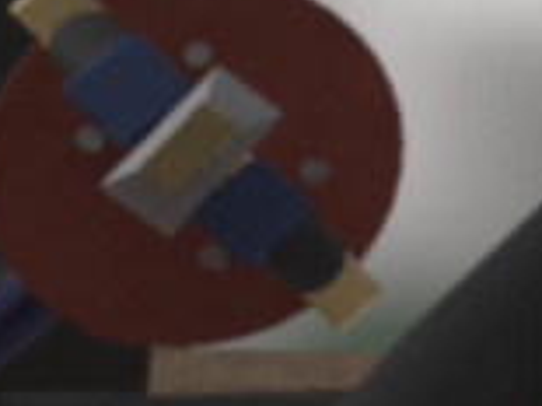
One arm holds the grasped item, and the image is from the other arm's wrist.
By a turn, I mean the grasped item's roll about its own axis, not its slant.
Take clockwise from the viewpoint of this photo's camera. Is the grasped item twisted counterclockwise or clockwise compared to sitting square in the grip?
counterclockwise
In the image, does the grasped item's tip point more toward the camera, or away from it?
toward
